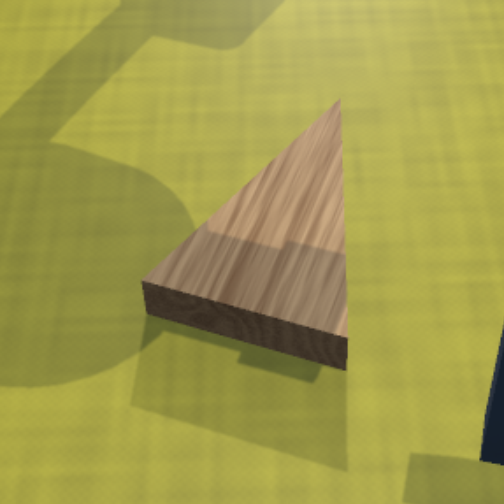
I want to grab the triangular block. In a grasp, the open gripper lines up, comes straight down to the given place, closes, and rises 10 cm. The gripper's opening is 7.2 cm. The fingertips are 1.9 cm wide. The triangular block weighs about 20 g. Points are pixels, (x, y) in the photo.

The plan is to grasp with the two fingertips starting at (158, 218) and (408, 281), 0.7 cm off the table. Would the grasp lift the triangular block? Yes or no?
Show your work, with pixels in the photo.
Way in: clear.
The fingers overlap it by 0.7 cm from their tips.
Width at the pads: 4.3 cm
Once gripped, the pads press on it about 20° from head-on.
Weight: about 20 g
Center of mass: (279, 246), 0.1 cm horizontally from the middle of where it's gripped
The pads can hold that.
Answer: Yes
